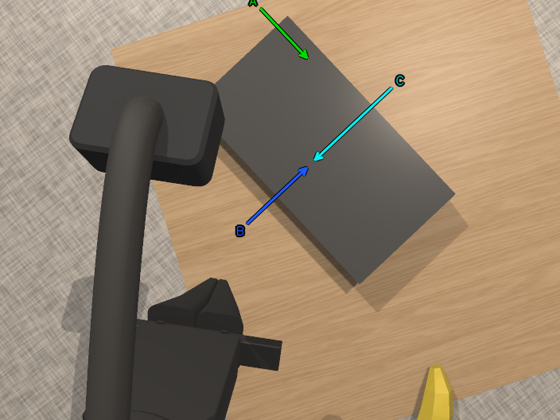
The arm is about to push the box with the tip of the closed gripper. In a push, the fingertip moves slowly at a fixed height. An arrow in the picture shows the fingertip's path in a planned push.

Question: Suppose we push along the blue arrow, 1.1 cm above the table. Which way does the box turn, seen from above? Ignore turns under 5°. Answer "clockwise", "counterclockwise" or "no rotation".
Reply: no rotation
